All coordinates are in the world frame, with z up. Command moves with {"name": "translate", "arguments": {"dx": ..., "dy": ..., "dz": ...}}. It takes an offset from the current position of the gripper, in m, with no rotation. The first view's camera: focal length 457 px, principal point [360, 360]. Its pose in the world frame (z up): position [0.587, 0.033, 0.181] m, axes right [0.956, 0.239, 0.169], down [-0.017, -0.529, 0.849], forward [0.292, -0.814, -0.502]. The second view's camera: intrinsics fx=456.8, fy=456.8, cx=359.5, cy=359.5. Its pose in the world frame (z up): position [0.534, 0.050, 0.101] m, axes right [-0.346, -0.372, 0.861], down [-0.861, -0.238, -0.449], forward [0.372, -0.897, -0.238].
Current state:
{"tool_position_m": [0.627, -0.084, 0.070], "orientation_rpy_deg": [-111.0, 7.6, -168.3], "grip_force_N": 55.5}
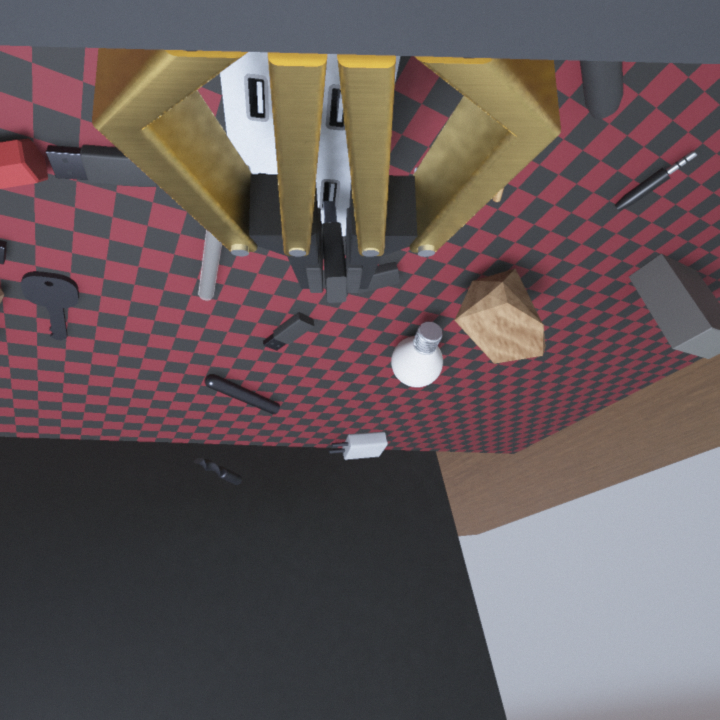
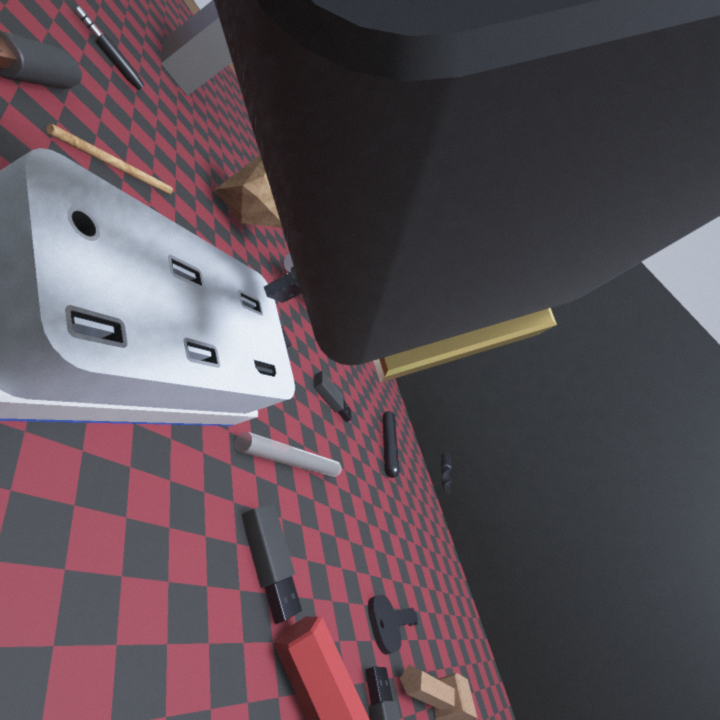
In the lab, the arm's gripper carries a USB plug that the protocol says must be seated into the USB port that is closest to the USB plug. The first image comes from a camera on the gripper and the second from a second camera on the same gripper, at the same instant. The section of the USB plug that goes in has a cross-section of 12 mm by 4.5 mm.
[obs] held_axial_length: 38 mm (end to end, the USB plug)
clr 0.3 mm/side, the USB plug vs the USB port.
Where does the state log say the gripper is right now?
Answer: [0.627, -0.084, 0.070]
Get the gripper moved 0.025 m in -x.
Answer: {"name": "translate", "arguments": {"dx": -0.025, "dy": 0.000, "dz": 0.000}}
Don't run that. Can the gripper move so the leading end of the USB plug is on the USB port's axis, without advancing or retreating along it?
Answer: {"name": "translate", "arguments": {"dx": 0.000, "dy": 0.001, "dz": 0.000}}
